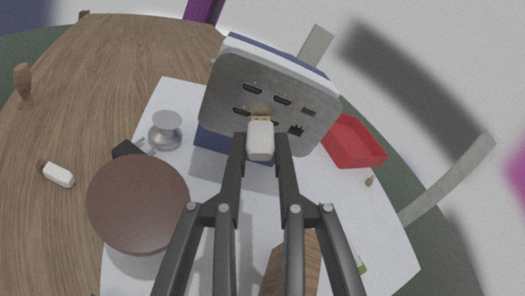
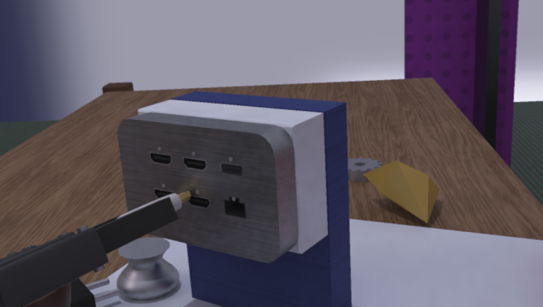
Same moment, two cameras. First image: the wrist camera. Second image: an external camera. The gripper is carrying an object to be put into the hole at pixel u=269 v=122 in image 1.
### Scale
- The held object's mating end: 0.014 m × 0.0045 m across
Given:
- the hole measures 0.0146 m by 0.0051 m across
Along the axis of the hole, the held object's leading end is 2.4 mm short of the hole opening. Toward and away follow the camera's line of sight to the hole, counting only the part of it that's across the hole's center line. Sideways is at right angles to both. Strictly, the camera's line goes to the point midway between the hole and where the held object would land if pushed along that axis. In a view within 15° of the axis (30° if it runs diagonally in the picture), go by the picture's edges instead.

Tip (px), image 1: [260, 118]
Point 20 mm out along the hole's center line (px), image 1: [271, 138]
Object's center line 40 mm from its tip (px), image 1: [260, 155]
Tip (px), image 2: [182, 197]
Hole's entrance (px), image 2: [198, 201]
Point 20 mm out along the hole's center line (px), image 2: [172, 214]
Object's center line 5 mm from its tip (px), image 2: [175, 200]
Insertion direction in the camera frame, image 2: [0.56, -0.27, 0.78]
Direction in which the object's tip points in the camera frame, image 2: [0.59, -0.27, 0.76]
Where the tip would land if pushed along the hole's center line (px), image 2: [185, 196]
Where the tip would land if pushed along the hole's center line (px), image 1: [260, 116]
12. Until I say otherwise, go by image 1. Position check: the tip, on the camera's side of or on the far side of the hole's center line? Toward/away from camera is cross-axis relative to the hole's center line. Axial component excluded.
Camera's side
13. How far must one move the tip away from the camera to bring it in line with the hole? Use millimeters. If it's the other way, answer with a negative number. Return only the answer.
6
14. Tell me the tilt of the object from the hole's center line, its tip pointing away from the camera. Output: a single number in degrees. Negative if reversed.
1
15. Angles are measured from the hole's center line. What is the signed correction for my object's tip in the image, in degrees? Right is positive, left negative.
-2°
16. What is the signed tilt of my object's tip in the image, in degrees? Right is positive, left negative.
2°
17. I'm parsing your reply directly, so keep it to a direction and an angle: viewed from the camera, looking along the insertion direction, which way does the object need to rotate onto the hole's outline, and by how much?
clockwise 23°
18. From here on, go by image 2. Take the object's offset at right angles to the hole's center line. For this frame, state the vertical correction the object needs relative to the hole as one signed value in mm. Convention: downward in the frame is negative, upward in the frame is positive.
-6 mm
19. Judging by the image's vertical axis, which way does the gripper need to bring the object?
Down
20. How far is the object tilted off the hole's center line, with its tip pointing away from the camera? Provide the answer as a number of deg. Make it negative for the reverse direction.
-2
